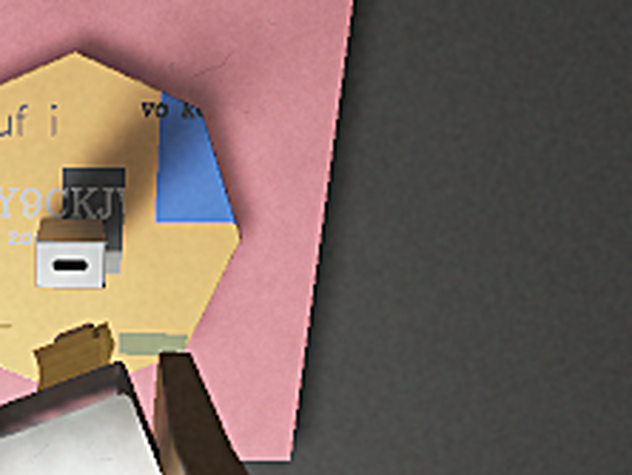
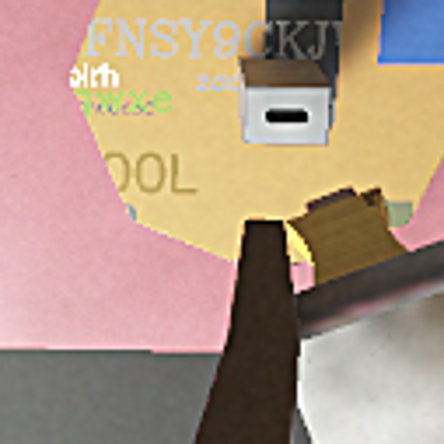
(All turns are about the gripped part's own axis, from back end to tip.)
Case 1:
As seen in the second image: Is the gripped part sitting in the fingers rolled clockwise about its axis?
no
